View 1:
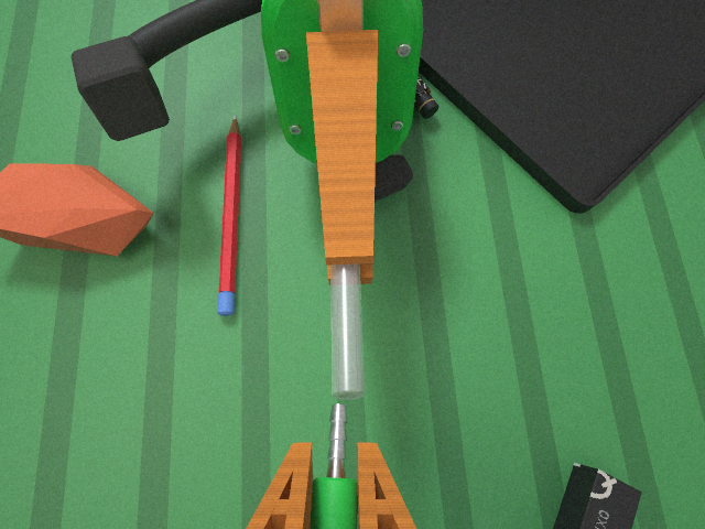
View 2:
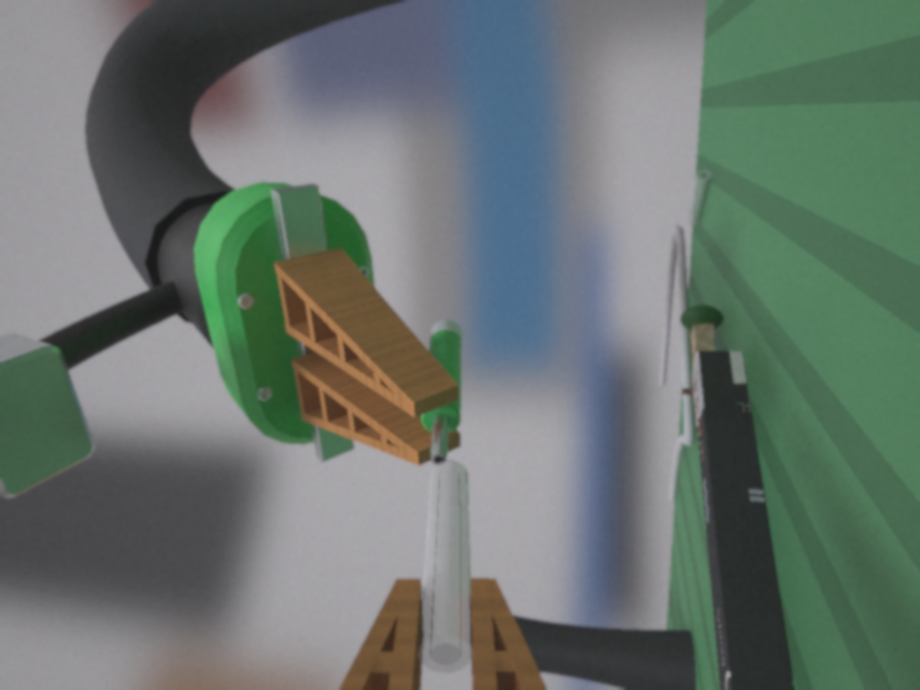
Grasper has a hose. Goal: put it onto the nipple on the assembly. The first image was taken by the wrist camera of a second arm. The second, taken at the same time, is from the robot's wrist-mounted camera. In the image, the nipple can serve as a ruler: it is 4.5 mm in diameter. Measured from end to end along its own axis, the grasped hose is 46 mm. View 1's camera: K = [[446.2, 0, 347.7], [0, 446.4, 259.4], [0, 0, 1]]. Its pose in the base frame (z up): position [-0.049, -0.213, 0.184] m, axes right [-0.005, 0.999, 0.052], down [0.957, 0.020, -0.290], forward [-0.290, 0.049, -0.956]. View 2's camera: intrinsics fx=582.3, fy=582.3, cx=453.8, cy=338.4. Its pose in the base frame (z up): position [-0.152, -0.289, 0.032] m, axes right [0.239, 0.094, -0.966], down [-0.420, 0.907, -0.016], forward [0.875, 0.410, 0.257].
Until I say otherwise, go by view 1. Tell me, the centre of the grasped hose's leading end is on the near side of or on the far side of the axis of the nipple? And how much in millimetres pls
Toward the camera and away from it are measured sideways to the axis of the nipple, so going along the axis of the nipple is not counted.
Far side, 3 mm
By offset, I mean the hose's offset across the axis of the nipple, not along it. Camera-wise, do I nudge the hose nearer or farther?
nearer
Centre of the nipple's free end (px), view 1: (339, 405)
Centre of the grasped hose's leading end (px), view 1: (348, 396)
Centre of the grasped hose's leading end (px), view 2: (449, 475)
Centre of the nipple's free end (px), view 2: (438, 459)
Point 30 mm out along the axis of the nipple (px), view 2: (432, 562)
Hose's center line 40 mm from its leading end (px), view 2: (446, 622)
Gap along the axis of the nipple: 3 mm
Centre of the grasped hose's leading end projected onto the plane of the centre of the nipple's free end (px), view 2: (449, 466)
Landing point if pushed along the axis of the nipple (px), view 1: (348, 408)
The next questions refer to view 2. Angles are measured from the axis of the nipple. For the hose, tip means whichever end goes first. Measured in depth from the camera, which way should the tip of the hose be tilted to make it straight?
Toward the camera
